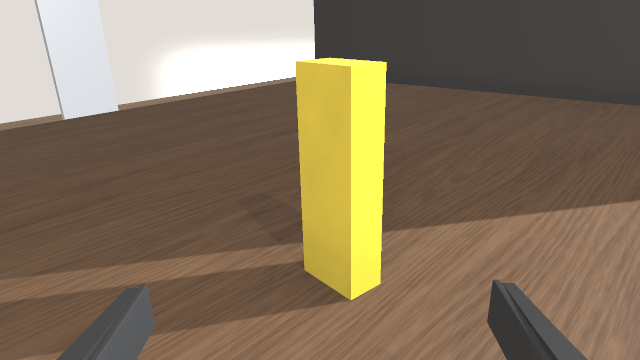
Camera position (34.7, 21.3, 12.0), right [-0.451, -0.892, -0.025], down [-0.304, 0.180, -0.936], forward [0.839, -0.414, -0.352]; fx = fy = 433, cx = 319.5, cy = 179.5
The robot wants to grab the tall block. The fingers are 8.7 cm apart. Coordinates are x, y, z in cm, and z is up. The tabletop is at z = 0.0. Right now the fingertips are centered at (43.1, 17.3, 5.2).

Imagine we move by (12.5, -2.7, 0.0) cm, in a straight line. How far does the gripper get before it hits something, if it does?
About 8.3 cm
